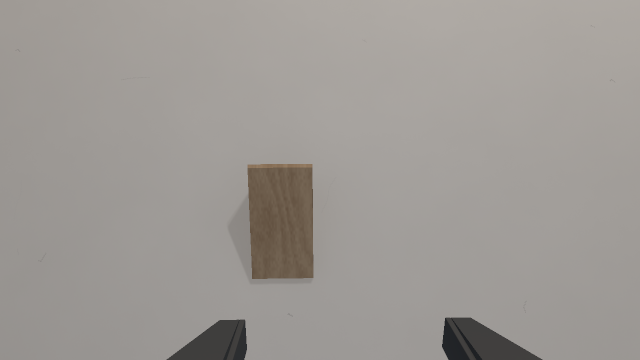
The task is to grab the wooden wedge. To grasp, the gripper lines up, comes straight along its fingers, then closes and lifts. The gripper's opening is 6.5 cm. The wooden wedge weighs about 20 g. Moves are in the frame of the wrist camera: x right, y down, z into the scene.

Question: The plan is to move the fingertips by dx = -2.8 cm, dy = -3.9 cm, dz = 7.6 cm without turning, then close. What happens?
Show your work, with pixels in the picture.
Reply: Open fingertips: [227, 200] and [343, 200]
Their height above the table: 1.5 cm
Way in: clear.
The fingers overlap it by 0.8 cm from their tips.
Width at the pads: 3.3 cm
Once gripped, the pads press on it head-on.
Weight: about 20 g
Center of mass: [282, 210]
The pads can hold that.
Answer: It's held firmly, and lifts cleanly.

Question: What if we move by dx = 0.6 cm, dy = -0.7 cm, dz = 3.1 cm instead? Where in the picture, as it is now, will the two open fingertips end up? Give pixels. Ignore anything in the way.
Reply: [276, 283] and [430, 282]

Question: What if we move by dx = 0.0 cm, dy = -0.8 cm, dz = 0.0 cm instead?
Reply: [246, 309] and [443, 307]

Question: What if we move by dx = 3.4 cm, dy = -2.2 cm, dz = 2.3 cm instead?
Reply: [344, 252] and [506, 251]
